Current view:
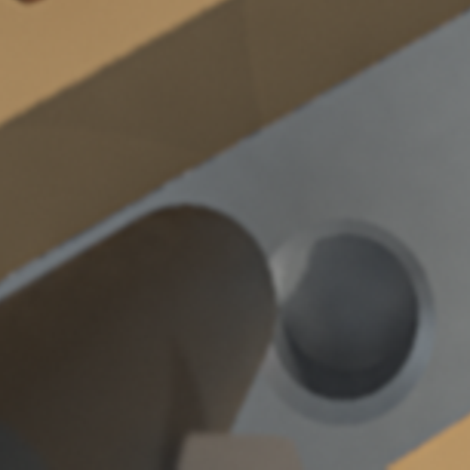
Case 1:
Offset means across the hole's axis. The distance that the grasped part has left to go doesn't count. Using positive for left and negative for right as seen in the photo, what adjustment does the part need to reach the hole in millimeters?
-13.6 mm
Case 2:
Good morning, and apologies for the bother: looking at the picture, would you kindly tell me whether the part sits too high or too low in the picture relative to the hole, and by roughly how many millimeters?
Too high, by 8.0 mm
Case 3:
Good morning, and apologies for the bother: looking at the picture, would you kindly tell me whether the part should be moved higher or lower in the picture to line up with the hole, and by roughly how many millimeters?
Lower, by 8.0 mm
